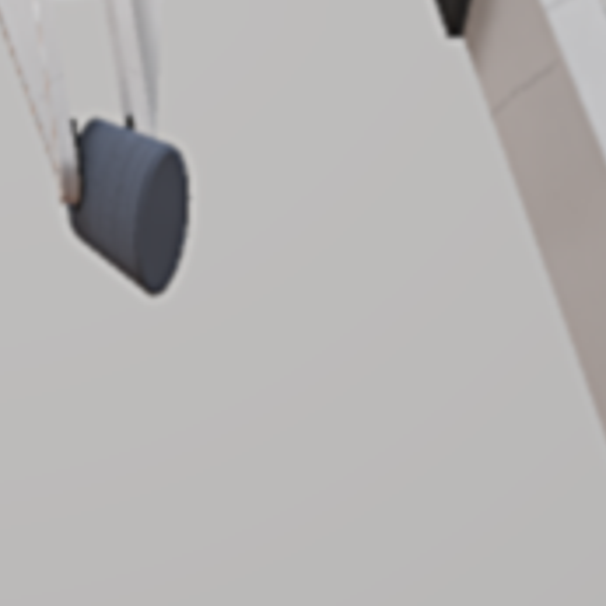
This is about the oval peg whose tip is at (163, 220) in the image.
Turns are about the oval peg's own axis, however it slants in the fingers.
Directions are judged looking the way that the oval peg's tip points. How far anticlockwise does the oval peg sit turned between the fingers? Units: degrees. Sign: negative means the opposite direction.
+12
